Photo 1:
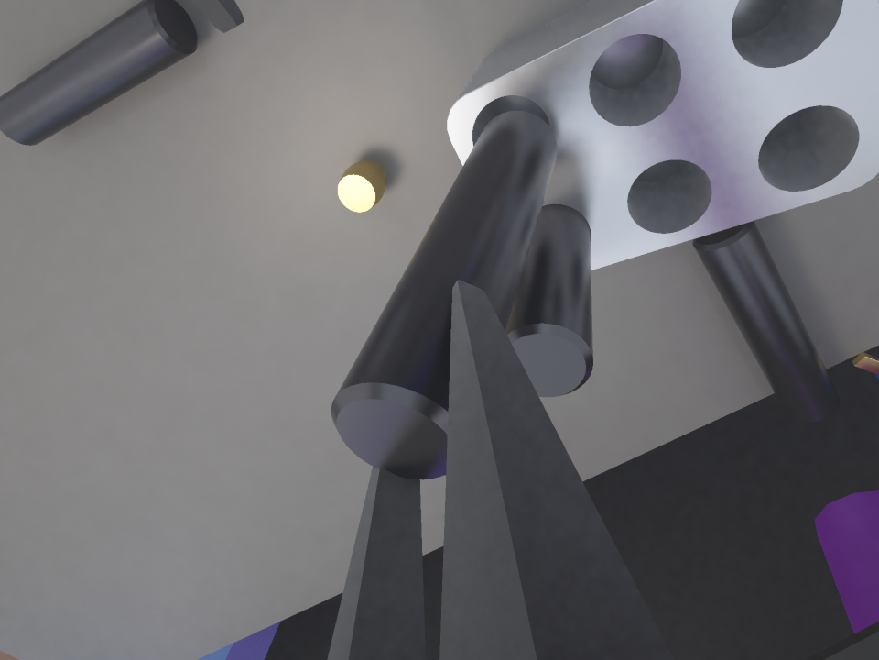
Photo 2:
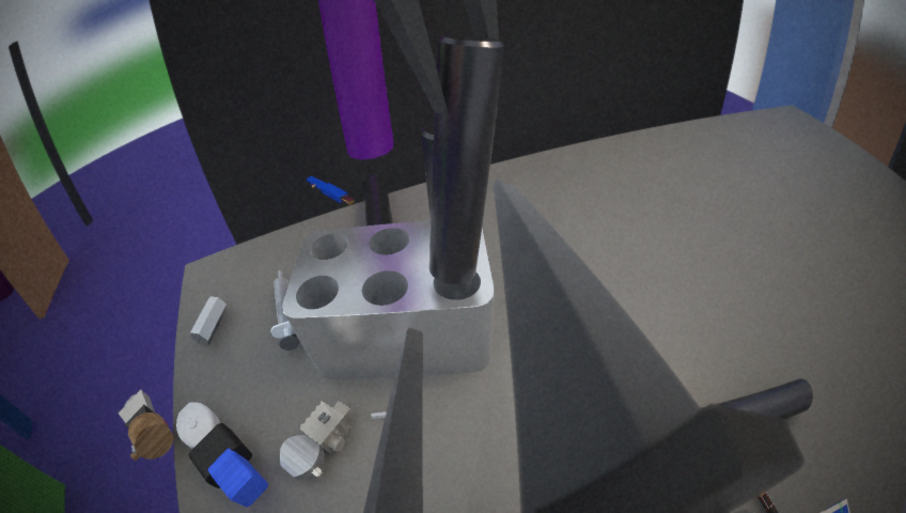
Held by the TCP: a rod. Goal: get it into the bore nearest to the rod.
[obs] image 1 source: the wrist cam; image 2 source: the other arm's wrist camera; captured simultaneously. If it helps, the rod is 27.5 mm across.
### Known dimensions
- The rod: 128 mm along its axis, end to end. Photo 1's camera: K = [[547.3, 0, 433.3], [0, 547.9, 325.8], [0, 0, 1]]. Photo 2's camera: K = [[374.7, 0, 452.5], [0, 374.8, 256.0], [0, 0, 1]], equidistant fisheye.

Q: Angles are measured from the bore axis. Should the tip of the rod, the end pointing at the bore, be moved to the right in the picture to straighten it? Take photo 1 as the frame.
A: No
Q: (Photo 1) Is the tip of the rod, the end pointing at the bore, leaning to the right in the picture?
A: Yes
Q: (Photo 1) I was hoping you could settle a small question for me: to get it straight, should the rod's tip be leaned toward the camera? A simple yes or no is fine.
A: No
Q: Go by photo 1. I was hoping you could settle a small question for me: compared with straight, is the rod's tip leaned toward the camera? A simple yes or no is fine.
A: Yes
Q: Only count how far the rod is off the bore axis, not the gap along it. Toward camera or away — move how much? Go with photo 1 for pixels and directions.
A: 1 mm toward the camera.
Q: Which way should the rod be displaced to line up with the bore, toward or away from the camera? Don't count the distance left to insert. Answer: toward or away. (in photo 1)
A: toward
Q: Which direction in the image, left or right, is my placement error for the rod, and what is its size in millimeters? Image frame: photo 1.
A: Right, 3 mm
